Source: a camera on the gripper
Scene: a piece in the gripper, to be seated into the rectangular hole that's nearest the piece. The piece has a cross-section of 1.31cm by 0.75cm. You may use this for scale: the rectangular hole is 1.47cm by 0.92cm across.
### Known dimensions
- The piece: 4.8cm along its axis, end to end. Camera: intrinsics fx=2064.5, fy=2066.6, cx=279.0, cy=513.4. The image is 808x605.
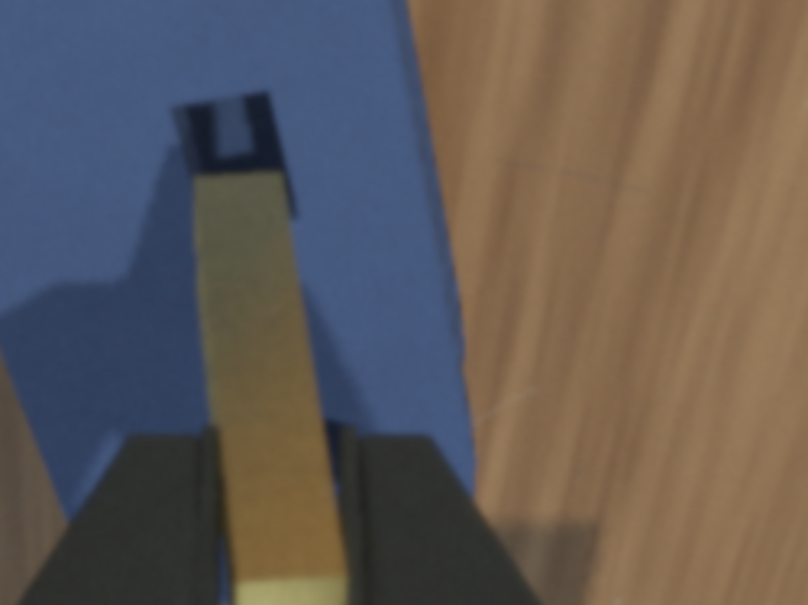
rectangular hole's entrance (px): (236,164)
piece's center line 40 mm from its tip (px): (281,562)
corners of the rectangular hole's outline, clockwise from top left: (169,106), (268,90), (299,218), (205,233)
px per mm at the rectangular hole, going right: 10.8
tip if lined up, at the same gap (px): (234,251)
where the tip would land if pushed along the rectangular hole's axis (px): (240,149)
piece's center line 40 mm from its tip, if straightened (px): (231,575)

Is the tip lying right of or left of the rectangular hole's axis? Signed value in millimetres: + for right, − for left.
0.4

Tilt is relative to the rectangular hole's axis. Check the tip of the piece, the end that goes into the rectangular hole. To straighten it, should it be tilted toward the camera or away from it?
Toward the camera

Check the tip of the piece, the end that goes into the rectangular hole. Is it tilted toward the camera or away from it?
Away from it

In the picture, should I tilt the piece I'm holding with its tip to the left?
No

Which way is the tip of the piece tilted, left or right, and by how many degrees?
Left, 5 degrees

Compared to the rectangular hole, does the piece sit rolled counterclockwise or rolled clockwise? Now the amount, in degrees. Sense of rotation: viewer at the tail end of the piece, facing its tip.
clockwise, 11 degrees

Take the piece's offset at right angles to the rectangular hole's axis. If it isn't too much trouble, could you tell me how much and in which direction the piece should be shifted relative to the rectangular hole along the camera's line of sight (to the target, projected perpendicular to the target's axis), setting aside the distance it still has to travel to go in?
1.7 mm away from the camera

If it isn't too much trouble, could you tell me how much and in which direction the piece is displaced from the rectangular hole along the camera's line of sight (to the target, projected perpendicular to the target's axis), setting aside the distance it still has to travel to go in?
1.7 mm toward the camera
